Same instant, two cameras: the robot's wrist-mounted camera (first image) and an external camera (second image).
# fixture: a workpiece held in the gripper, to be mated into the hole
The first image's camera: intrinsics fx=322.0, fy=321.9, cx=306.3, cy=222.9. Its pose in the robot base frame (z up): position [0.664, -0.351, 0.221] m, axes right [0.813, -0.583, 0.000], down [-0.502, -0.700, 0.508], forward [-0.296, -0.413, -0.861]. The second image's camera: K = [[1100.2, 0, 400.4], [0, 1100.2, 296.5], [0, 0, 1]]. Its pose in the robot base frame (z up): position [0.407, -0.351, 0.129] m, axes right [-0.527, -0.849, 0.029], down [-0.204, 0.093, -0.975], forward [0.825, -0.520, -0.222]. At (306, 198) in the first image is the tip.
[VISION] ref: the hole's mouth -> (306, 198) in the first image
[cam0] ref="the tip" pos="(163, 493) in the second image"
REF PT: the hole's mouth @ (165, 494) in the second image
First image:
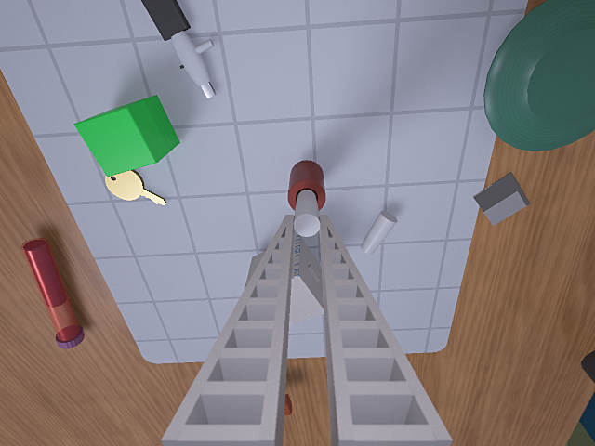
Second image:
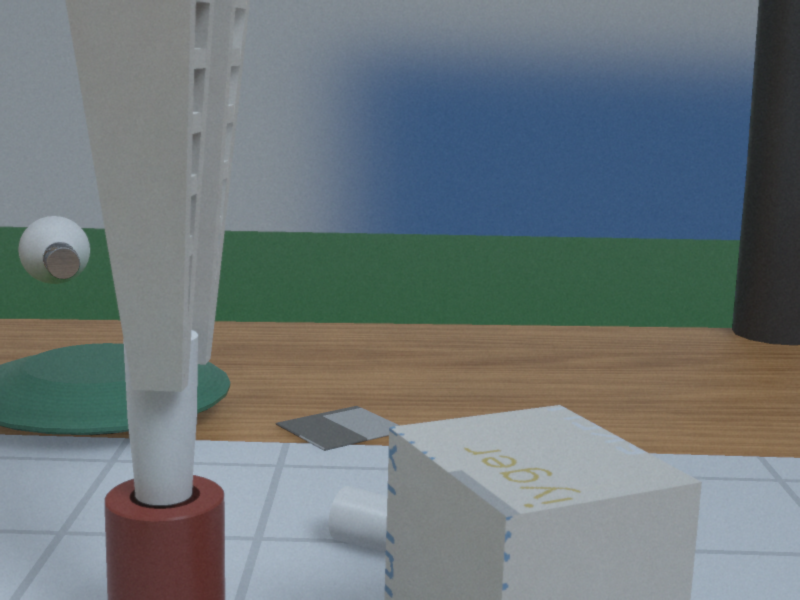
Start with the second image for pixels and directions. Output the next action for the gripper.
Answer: It's lined up and straight, so slide it straight in.
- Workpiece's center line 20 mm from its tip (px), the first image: (306, 213)
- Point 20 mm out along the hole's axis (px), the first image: (306, 213)
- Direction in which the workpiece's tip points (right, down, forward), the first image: [0.00, -0.51, 0.86]
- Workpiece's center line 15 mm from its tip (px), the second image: (162, 425)
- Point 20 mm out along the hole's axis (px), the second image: (163, 402)
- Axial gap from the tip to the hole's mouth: 0.2 mm
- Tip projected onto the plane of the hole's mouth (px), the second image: (163, 494)
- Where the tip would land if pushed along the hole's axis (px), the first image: (306, 197)
